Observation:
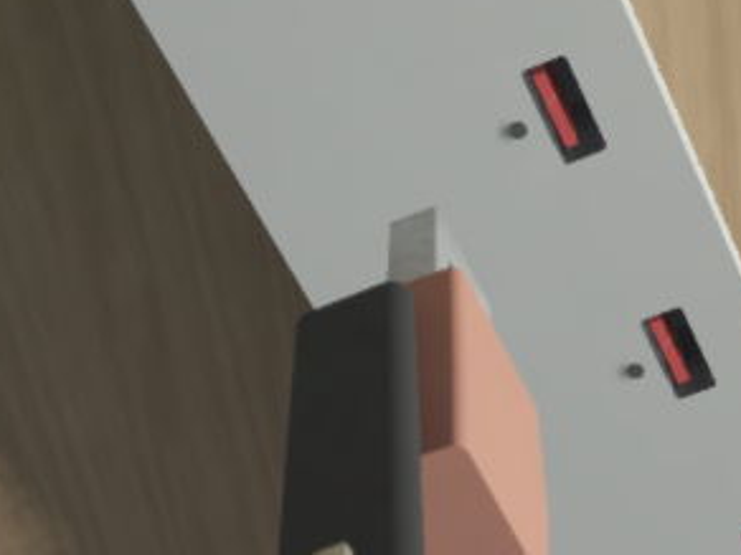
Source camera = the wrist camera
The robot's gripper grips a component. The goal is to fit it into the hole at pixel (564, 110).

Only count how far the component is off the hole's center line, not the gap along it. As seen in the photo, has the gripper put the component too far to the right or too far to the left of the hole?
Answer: It has put it too far to the left.
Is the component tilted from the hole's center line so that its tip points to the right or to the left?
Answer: right
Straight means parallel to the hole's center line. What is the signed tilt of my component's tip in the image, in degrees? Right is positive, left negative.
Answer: 2°
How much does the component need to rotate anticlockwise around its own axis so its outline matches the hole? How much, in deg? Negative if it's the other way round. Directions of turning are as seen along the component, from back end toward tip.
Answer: 0
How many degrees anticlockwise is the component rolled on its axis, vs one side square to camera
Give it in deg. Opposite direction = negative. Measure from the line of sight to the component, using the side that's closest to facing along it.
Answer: 23
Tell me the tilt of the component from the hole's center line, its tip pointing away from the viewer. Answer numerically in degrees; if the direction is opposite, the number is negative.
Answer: 0
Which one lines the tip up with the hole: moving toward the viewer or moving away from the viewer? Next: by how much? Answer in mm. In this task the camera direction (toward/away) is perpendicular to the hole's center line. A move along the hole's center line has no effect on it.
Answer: 3 mm away
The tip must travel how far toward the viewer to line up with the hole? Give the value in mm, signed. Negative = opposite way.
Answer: -3
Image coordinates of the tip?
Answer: (440, 265)
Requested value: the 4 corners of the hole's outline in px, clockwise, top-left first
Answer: (519, 72), (565, 53), (608, 148), (564, 166)
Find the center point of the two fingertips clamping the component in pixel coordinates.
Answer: (409, 408)
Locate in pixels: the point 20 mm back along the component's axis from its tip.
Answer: (442, 431)
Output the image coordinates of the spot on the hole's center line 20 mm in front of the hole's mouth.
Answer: (590, 217)
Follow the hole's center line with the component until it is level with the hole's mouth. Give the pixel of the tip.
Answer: (430, 105)
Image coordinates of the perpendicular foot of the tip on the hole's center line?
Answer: (604, 271)
